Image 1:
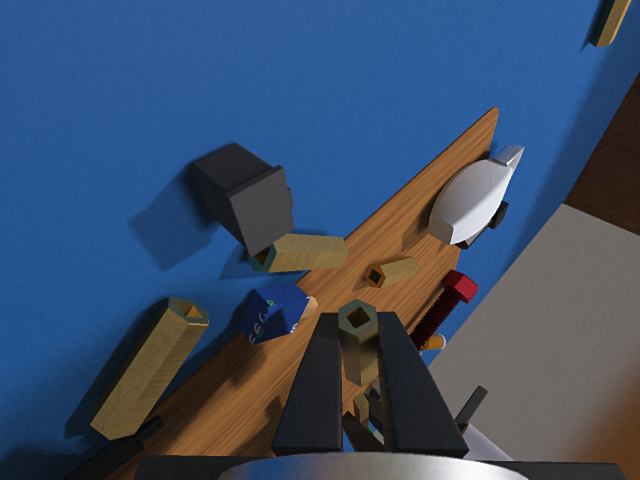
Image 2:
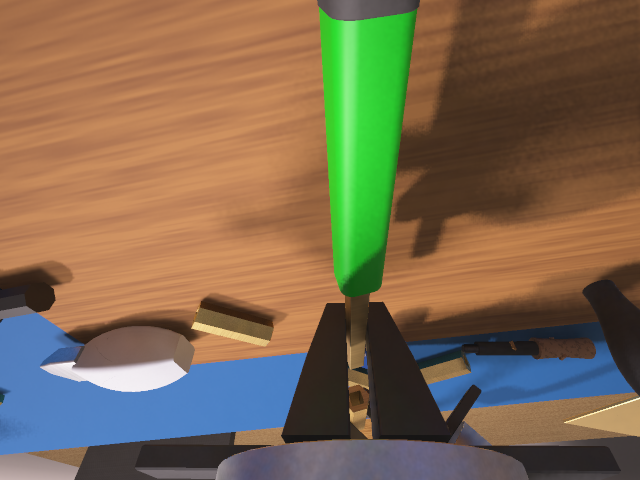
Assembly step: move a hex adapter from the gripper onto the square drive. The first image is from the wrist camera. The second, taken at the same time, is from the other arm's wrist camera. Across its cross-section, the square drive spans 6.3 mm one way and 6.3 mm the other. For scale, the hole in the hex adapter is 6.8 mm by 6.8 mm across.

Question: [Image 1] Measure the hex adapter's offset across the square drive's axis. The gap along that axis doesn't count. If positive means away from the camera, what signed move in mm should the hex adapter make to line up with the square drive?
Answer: +2.6 mm

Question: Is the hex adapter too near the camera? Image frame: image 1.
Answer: Yes

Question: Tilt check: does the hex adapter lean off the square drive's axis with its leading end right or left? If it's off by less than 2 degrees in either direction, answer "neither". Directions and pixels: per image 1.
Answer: neither

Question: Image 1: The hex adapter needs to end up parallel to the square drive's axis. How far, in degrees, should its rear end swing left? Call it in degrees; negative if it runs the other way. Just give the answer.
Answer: 0.0
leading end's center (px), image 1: [360, 370]
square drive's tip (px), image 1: [360, 400]
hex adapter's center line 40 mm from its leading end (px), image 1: [357, 321]
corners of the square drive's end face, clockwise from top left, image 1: [352, 398], [362, 392], [368, 402], [358, 409]
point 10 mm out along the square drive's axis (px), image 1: [360, 393]
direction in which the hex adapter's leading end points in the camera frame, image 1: [0.11, 0.70, 0.70]
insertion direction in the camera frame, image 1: [0.11, 0.70, 0.70]
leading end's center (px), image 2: [356, 398]
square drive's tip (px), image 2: [354, 360]
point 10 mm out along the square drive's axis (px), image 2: [354, 369]
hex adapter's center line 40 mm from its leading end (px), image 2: [355, 418]
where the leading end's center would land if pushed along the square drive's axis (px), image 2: [358, 366]
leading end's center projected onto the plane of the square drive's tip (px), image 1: [362, 405]
